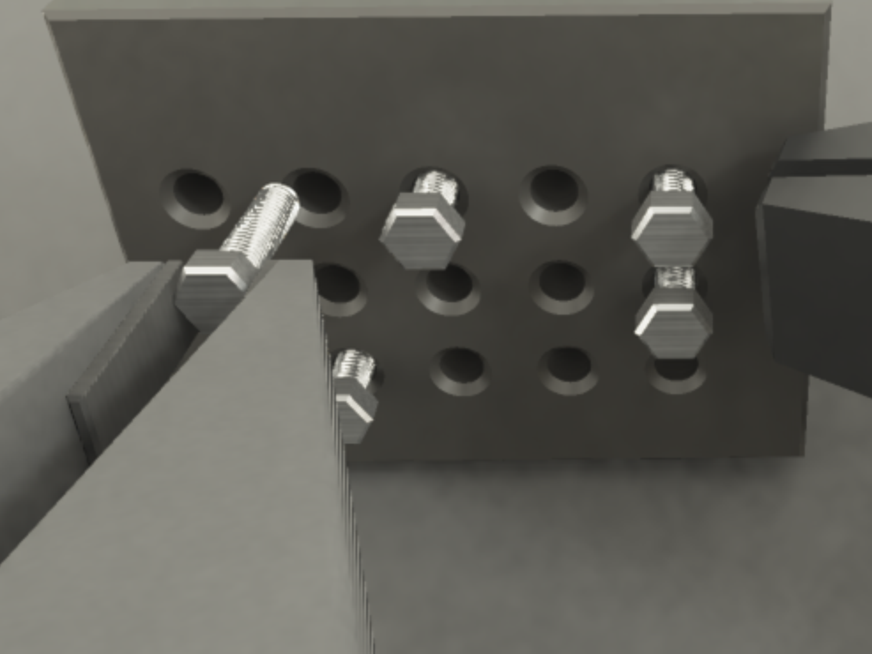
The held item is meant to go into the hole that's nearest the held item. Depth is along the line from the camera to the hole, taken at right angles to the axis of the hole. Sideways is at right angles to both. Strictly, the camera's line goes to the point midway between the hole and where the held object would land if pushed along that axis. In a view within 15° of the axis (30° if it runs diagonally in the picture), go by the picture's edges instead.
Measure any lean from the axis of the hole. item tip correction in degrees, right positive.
-2

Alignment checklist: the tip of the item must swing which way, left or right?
left

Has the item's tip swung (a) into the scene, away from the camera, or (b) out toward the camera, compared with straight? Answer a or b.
a

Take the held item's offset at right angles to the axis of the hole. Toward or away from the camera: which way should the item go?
Toward the camera

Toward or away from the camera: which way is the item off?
Away from the camera

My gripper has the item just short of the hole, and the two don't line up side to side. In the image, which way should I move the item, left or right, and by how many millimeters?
Right, 2.6 mm
